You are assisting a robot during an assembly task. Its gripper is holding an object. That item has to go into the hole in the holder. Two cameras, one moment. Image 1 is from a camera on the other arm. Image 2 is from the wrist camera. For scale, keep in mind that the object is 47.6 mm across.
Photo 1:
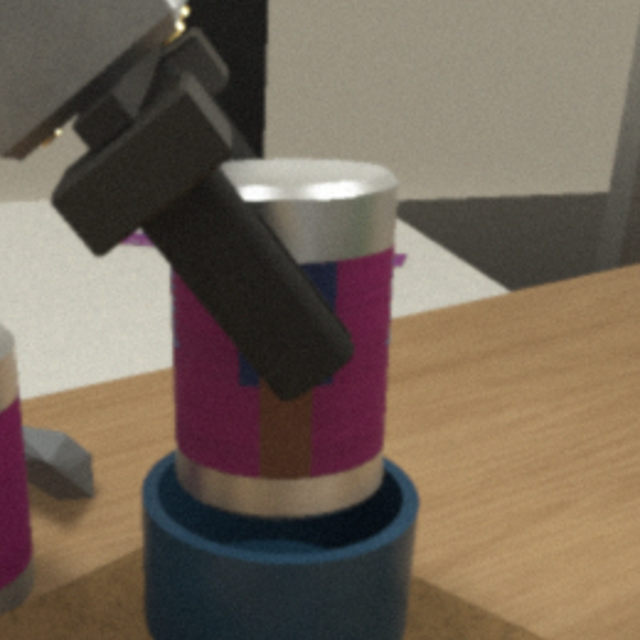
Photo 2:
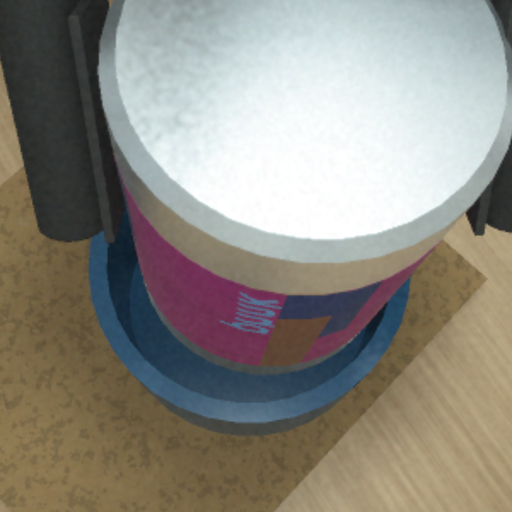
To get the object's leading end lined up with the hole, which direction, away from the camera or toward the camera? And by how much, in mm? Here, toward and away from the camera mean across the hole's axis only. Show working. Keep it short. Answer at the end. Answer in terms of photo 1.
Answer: Photo 1: lower end at [278, 477], hole at [279, 488]
Photo 2: lower end at [263, 255], hole at [250, 258]
Let g be the gap along the axis, d the offset away from photo 1's camera, and s the offset to the right in photo 1
s ≈ -0.2 mm
In photo 1 it looks 2.5 mm out along the axis: 0.88 g + 0.48 d = 2.5
In photo 2 it looks 2.5 mm across the axis (right is positive): 1.0 d - 0.04 s = 2.5
Solving: g = 1.5 mm, d = 2.5 mm
Answer: Toward, 2.5 mm
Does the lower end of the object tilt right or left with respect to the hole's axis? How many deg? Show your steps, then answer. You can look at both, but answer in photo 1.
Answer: Lower end at [278, 477]
50 mm back along its center line: [280, 265]
If it were straight, that would be at [286, 268]
The difference has a component of 6.3 px left
At about 4.72 px/mm, that's 6.3 / 4.72 = 1.3 mm
Its top leans asin(1.3 / 50) = 1° that way, so its lower end points right
Answer: Right, 1 deg
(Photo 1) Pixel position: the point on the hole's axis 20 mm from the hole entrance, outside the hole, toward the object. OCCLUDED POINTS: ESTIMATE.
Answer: [282, 409]
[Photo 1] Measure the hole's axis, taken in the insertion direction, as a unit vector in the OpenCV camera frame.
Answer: [0.00, 0.90, 0.44]
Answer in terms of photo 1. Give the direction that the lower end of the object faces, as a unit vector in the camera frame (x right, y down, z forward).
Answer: [0.02, 0.92, 0.38]
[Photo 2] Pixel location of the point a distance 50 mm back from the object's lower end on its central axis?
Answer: [293, 136]
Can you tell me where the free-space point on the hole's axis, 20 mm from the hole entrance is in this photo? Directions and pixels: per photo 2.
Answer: [251, 223]
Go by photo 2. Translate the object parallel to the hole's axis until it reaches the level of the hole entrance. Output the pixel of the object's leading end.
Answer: [263, 258]
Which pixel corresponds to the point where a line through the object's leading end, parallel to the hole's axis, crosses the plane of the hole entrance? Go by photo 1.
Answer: [278, 483]
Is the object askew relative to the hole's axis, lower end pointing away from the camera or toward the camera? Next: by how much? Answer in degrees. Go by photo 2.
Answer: Toward, 2 deg
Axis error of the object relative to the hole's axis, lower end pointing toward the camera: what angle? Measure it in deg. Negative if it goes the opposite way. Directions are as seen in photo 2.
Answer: 2
